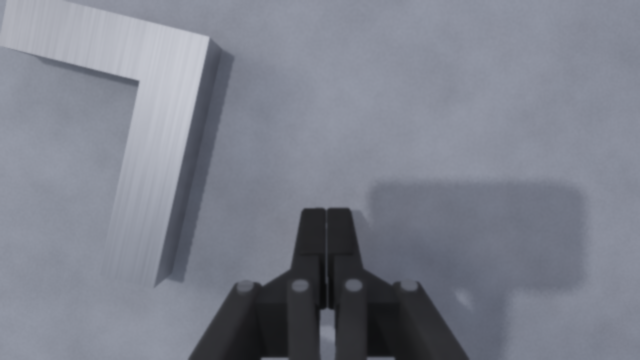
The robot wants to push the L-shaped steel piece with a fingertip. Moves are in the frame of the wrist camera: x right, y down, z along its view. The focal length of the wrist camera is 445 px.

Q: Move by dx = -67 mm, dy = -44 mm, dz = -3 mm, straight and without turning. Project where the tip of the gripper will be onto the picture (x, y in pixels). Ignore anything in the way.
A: [143, 114]

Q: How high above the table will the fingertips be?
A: 15 mm

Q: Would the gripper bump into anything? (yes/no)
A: yes
